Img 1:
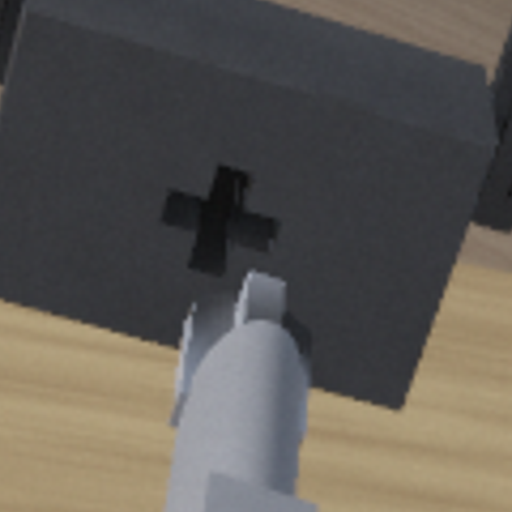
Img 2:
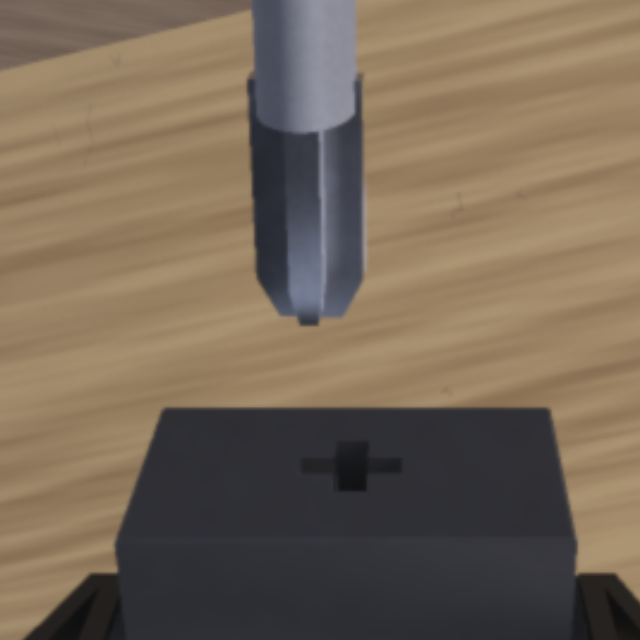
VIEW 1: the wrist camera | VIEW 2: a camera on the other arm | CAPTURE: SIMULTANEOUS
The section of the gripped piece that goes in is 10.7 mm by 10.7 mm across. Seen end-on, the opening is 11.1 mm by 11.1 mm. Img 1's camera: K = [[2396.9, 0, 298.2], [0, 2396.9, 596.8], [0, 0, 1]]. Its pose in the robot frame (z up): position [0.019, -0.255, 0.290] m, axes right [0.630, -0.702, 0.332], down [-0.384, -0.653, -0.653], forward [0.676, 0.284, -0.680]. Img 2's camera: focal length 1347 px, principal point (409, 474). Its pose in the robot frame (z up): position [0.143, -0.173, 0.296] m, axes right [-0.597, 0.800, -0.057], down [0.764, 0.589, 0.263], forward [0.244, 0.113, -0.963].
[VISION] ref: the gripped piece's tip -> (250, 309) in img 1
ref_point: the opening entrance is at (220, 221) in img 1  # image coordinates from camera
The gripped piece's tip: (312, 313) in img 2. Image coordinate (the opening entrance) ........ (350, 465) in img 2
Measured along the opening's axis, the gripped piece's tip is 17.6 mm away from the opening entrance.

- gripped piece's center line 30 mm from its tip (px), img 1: (233, 464)
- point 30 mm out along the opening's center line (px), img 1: (205, 355)
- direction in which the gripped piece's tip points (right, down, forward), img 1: [0.03, -0.51, 0.86]
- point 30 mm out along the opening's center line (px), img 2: (344, 195)
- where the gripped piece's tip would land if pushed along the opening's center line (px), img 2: (318, 464)
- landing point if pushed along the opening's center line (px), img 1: (255, 233)
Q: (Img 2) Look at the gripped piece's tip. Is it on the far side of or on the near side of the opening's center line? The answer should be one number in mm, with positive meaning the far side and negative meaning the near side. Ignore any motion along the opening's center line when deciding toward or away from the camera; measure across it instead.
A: 0
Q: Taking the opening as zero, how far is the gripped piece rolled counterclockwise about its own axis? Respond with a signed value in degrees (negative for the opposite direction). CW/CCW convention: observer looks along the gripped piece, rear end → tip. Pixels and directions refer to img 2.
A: -2
